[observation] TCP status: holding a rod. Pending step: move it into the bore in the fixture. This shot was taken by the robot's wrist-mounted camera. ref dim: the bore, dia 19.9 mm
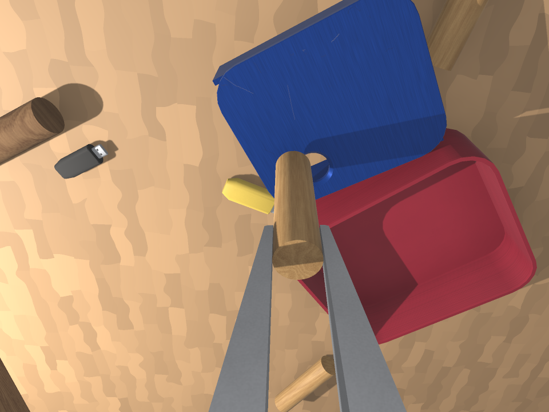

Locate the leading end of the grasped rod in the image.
x=293, y=167
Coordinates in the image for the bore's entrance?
x=312, y=169
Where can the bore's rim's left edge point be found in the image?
x=296, y=171
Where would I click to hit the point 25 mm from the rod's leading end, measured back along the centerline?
x=294, y=189
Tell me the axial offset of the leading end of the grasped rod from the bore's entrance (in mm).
9.2
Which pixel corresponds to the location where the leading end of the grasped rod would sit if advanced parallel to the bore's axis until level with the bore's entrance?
x=292, y=159
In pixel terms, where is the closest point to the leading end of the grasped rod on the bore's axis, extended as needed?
x=314, y=177
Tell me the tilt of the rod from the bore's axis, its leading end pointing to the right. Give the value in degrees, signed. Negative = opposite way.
0
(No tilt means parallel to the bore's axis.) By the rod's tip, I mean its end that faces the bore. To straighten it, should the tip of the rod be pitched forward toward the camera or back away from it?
The tip should be pitched forward toward the camera.
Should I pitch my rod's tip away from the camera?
No.
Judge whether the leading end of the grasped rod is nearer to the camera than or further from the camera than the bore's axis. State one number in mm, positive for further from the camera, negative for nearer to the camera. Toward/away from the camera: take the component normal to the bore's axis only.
-8.3
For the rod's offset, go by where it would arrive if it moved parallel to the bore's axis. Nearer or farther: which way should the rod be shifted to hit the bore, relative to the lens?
Farther
